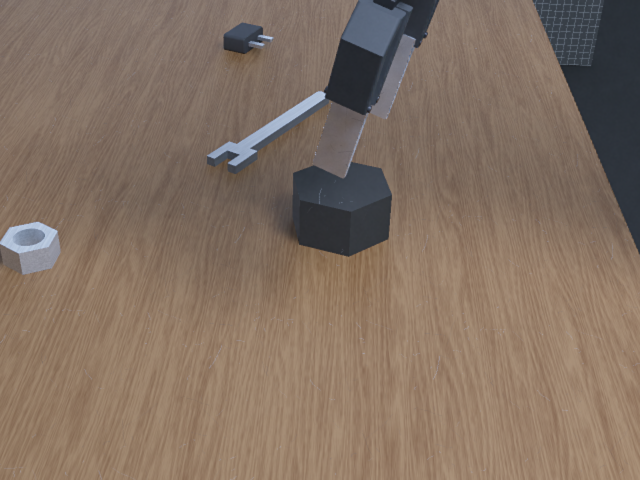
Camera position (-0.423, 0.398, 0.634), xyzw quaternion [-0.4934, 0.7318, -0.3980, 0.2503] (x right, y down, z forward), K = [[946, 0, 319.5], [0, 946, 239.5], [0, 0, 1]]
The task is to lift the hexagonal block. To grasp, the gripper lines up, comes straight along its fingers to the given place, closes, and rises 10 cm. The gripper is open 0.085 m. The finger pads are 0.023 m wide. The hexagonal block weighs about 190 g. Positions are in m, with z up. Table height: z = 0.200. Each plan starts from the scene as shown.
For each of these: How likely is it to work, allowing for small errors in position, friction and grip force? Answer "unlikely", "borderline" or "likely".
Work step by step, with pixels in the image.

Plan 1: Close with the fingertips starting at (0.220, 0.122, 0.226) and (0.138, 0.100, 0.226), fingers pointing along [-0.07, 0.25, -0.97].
Open fingertips: (313, 178) and (378, 222)
Their height above the table: 0.026 m
Way in: clear.
The fingers overlap it by 0.020 m from their tips.
Width at the pads: 0.074 m
Once gripped, the pads press on it head-on.
Weight: about 190 g
Center of mass: (340, 205)
The pads can hold that.
Answer: likely

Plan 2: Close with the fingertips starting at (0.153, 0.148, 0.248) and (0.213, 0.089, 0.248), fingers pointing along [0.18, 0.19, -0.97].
Open fingertips: (315, 201) and (352, 153)
Their height above the table: 0.048 m
Way in: clear.
Between the pads: nothing. They close 0.002 m short of it.
Answer: unlikely

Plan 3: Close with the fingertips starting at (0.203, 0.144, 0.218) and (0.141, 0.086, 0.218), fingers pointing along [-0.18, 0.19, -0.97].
Open fingertips: (296, 202) and (391, 227)
Their height above the table: 0.018 m
Way in: a finger hits the hexagonal block at (302, 170).
Answer: unlikely

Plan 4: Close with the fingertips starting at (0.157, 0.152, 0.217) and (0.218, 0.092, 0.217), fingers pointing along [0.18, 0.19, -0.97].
Open fingertips: (308, 233) and (345, 184)
Their height above the table: 0.017 m
Way in: clear.
The fingers overlap it by 0.030 m from their tips.
Width at the pads: 0.074 m
Once gripped, the pads press on it head-on.
Weight: about 190 g
Center of mass: (340, 205)
The pads can hold that.
Answer: likely

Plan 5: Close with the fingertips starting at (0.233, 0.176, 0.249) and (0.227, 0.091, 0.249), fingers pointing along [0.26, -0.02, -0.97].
Open fingertips: (248, 159) and (344, 146)
Their height above the table: 0.049 m
Way in: clear.
Between the pads: nothing. They close 0.003 m short of it.
Answer: unlikely

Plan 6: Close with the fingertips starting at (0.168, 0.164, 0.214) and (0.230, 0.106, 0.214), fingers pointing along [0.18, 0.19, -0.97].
Open fingertips: (289, 231) and (326, 182)
Their height above the table: 0.014 m
Way in: clear.
The fingers overlap it by 0.033 m from their tips.
Width at the pads: 0.074 m
Once gripped, the pads press on it head-on.
Weight: about 190 g
Center of mass: (340, 205)
The pads can hold that.
Answer: likely

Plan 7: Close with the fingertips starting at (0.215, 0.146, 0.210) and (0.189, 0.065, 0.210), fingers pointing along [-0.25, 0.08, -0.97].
Open fingertips: (288, 203) and (387, 200)
Their height above the table: 0.010 m
Way in: clear.
The fingers overlap it by 0.036 m from their tips.
Width at the pads: 0.074 m
Once gripped, the pads press on it head-on.
Weight: about 190 g
Center of mass: (340, 205)
The pads can hold that.
Answer: likely

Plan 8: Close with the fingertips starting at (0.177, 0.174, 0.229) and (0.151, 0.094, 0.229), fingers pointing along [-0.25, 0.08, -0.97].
Open fingertips: (273, 213) and (378, 210)
Their height above the table: 0.029 m
Way in: a finger hits the hexagonal block at (382, 186).
Answer: unlikely
